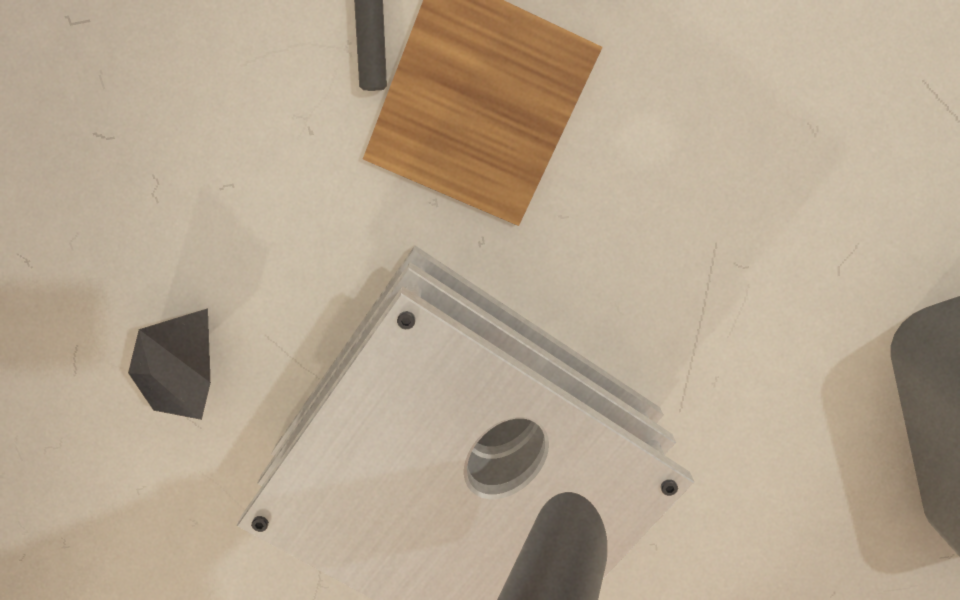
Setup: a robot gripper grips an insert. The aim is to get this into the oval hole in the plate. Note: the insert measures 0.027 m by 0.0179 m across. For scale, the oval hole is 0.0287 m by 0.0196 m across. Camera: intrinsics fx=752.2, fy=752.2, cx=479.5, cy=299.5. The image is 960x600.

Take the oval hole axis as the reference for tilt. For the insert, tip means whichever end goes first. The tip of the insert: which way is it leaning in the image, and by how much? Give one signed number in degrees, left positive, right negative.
-14°
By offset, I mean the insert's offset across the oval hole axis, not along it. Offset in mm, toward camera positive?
4 mm
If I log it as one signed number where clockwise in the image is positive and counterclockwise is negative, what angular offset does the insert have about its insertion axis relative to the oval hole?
-35°
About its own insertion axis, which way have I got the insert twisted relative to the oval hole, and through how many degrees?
Counterclockwise, through 35 degrees.
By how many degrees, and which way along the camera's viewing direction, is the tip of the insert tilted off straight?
15° away from the camera
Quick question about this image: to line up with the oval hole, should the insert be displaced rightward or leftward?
It should be displaced leftward.
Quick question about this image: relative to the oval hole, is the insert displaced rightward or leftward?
It's displaced rightward.
